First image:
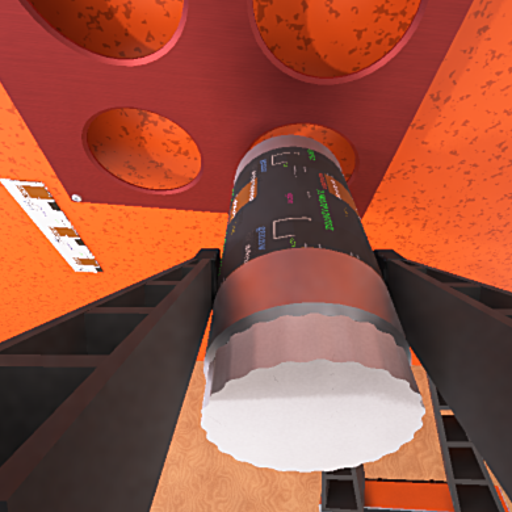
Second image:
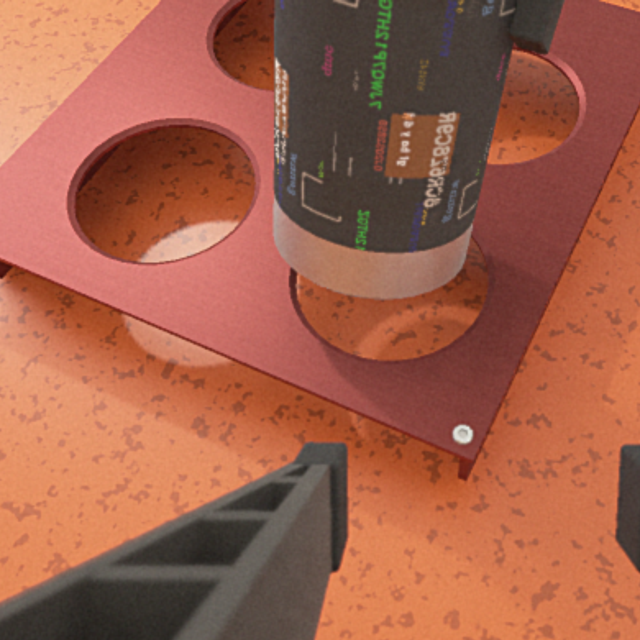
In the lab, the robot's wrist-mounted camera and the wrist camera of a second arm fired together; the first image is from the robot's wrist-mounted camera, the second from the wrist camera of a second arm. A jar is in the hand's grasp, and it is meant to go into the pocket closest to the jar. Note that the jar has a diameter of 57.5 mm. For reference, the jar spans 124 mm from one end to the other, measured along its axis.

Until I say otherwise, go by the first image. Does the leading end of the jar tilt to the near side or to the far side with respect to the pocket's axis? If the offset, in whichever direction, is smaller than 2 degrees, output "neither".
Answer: far side
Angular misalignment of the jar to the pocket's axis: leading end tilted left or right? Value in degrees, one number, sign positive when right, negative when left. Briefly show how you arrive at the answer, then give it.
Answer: Leading end at x=288, y=184
50 mm back along its center line: x=293, y=241
If it were straight, that would be at x=287, y=267
The difference has a component of 6.4 px right
At about 2.29 px/mm, that's 6.4 / 2.29 = 2.8 mm
Its back end leans asin(2.8 / 50) = 3° that way, so its leading end points left
Answer: -3
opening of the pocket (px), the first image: x=300, y=169
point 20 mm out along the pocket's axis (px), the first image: x=300, y=197
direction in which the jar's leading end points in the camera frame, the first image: [0.00, -0.57, 0.82]
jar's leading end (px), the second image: x=370, y=243
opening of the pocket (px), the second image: x=392, y=274
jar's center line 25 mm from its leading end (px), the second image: x=379, y=168
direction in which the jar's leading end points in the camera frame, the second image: [-0.15, 0.71, 0.69]
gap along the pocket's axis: 11.9 mm
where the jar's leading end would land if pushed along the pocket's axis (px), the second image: x=373, y=267
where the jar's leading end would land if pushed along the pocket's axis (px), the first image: x=288, y=168
